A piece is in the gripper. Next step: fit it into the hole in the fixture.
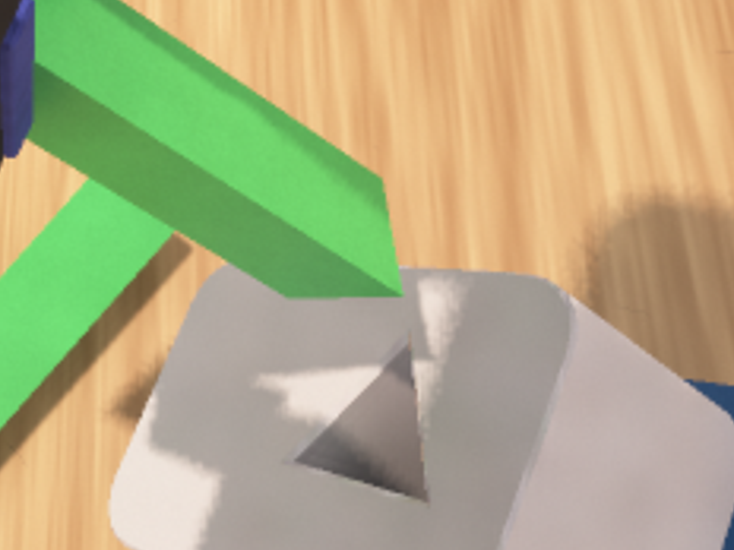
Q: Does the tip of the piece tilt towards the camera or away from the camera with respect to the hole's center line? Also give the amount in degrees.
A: 3.0 deg towards

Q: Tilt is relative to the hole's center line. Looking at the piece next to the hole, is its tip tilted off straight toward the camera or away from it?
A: Its tip is tilted off toward the camera.

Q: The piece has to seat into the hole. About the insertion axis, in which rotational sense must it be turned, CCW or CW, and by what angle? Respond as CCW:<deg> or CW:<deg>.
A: CW:4.1

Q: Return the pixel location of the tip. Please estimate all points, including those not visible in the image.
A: (359, 259)

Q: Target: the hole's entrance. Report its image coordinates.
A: (369, 430)

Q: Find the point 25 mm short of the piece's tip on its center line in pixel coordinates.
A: (230, 176)

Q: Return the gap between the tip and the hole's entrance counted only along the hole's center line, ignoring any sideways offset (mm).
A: 16.1

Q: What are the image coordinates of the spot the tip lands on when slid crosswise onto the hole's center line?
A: (294, 385)

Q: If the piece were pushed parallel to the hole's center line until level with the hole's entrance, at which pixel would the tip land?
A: (431, 309)

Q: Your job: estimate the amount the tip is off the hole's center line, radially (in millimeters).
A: 20.4

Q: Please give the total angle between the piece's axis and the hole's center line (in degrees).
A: 3.3
